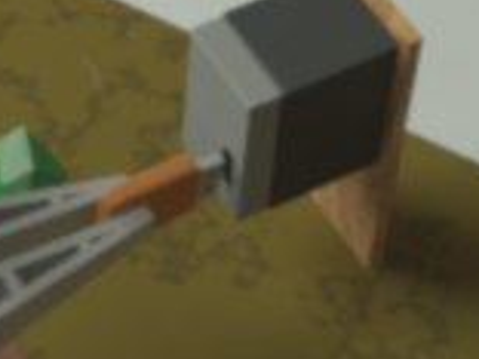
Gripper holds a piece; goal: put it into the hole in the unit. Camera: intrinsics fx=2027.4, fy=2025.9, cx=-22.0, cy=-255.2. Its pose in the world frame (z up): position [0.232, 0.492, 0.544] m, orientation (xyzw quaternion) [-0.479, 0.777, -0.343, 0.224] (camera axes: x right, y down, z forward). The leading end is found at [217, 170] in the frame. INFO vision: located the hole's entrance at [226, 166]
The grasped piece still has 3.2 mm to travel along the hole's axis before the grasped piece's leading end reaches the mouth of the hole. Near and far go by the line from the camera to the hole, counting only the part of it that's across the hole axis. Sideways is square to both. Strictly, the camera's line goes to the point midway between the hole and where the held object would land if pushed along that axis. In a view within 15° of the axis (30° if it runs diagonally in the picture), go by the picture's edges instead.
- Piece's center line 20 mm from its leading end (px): [158, 196]
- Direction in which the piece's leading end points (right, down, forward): [0.87, -0.27, 0.41]
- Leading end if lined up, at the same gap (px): [217, 170]
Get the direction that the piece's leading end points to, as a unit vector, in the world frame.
[0.05, -0.99, -0.09]
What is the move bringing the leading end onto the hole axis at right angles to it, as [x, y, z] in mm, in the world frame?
[0.0, 0.0, 0.0]
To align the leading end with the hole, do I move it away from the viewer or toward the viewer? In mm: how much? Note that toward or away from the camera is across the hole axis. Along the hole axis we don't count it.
Unclear from this view: somewhere between 7.0 mm toward and 3.0 mm away. A closer look or another angle would help.
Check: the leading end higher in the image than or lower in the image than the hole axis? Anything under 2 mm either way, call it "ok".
ok
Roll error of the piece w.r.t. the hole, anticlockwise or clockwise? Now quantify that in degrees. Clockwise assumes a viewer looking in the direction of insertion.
Can't tell exactly from this view: probably between 24° clockwise and 5° anticlockwise. A closer look or another angle would help.
